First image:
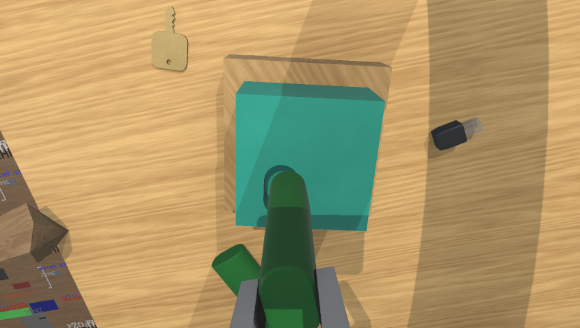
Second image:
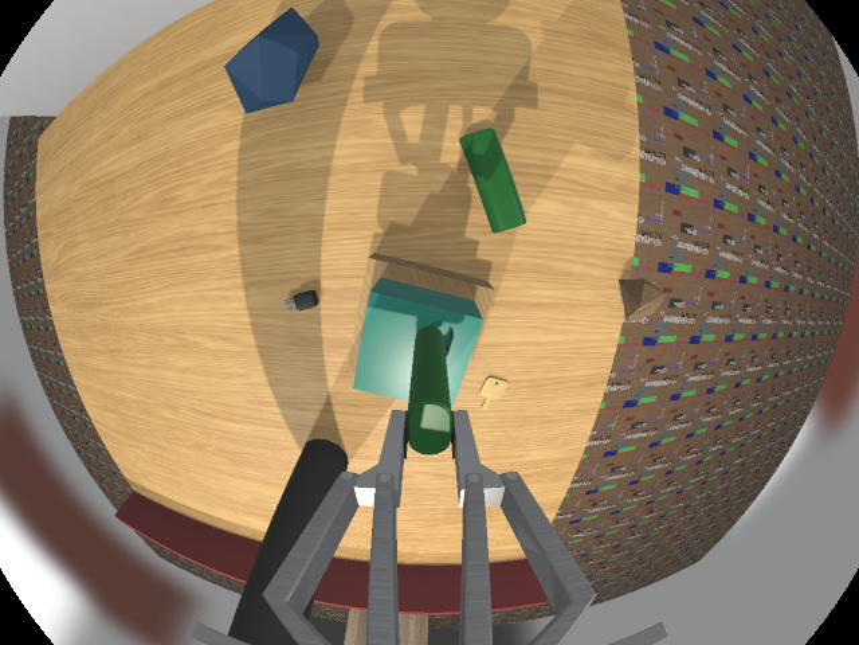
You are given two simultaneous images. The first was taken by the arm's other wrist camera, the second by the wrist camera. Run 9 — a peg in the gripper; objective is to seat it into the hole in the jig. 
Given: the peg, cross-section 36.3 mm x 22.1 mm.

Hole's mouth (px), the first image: (280, 190)
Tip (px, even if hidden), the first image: (290, 196)
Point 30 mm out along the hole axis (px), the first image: (279, 212)
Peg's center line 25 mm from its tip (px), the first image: (290, 215)
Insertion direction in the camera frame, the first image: [-0.01, -0.36, 0.93]
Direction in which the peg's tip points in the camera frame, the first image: [0.00, -0.36, 0.93]
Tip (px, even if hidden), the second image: (429, 347)
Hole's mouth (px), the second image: (437, 342)
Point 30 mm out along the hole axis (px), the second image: (438, 359)
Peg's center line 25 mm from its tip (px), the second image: (429, 362)
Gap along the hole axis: 10.1 mm
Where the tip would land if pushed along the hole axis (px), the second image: (429, 341)
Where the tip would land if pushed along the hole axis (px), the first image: (290, 189)
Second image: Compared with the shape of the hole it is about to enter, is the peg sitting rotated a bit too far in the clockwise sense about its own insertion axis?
No
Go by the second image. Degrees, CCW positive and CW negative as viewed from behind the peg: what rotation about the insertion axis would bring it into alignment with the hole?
-14.4°
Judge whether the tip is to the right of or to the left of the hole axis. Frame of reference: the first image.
Right
